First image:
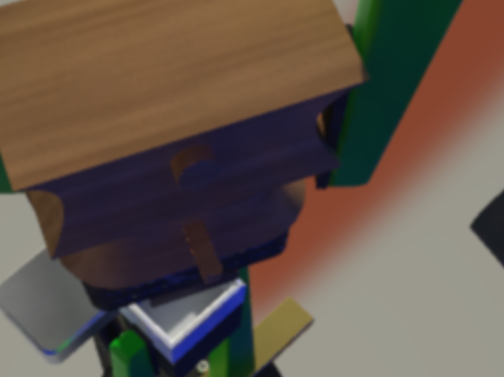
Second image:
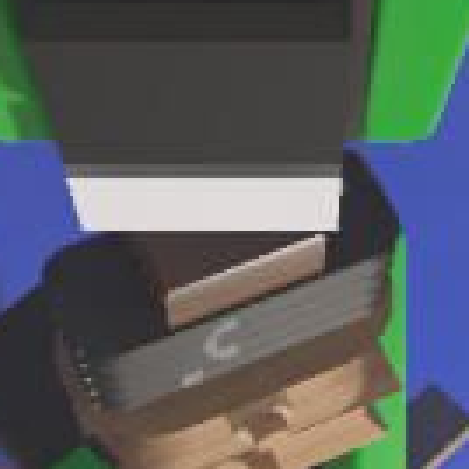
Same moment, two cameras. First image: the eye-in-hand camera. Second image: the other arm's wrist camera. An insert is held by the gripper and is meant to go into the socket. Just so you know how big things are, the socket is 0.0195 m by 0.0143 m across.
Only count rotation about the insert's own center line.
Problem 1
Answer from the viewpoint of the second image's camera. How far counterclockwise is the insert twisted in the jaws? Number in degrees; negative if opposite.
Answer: -19
